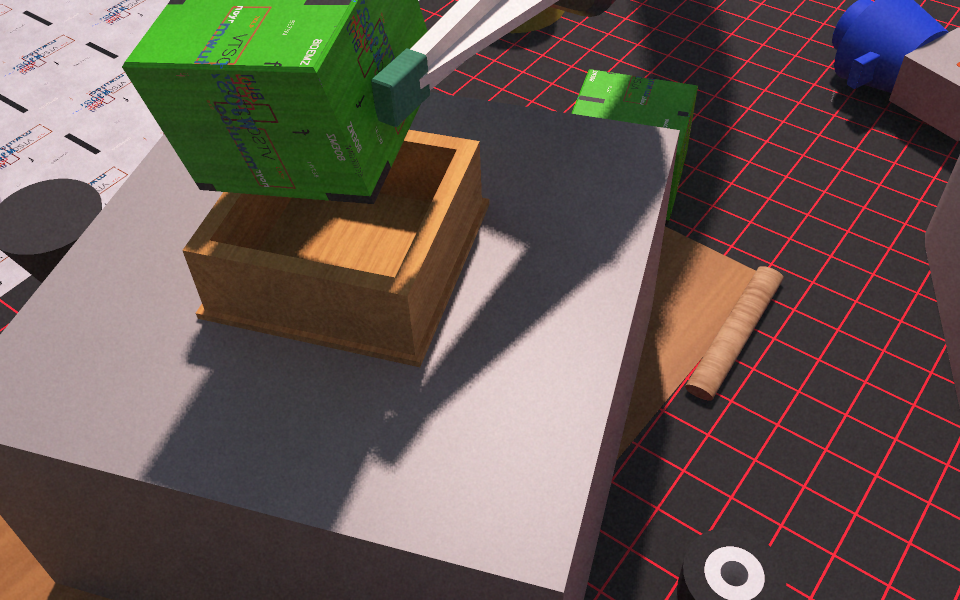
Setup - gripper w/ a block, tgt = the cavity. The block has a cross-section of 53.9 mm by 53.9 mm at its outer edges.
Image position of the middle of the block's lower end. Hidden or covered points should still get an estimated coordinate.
(322, 129)
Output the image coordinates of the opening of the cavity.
(338, 193)
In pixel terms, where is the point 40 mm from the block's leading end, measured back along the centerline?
(268, 11)
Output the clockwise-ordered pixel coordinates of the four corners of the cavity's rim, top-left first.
(290, 121), (457, 149), (394, 277), (209, 240)
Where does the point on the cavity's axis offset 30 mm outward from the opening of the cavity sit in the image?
(323, 112)
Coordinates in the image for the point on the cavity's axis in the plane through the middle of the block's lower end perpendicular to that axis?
(326, 128)
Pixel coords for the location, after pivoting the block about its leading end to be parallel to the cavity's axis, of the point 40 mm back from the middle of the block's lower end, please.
(298, 2)
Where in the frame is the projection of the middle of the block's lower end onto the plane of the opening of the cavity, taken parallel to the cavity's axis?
(335, 193)
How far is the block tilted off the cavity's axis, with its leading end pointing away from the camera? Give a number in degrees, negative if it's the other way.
+2
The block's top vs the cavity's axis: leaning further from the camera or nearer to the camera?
Nearer
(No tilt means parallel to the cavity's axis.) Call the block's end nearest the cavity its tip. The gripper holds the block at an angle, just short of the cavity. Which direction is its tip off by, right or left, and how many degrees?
Right, 11 degrees
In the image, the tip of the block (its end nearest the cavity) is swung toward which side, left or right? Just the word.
right
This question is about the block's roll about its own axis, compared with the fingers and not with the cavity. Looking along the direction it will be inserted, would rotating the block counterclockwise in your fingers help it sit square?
No
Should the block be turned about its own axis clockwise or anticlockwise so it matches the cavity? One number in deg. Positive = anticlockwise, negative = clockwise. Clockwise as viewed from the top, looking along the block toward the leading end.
+1
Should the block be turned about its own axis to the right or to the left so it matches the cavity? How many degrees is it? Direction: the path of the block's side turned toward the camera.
Right, 1 deg
